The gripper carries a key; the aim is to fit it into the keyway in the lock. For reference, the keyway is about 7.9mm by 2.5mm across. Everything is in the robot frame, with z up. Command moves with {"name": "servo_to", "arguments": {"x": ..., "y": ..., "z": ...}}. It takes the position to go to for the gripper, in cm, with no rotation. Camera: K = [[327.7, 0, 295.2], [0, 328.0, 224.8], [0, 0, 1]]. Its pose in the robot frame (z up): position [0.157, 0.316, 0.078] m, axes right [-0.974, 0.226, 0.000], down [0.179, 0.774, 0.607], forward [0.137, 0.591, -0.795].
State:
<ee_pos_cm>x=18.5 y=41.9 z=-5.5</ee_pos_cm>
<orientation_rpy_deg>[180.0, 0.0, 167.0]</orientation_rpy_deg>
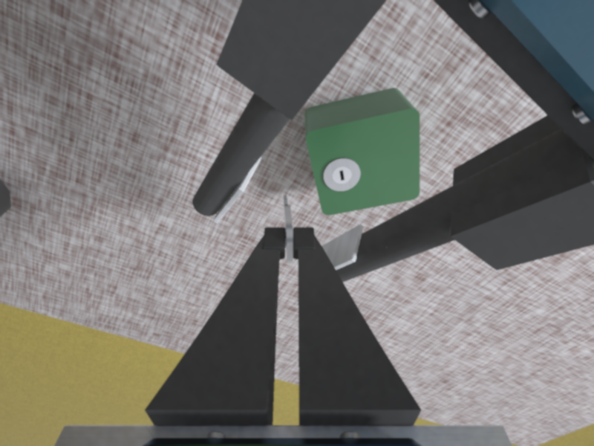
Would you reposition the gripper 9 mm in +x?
{"name": "servo_to", "arguments": {"x": 19.4, "y": 41.9, "z": -5.5}}
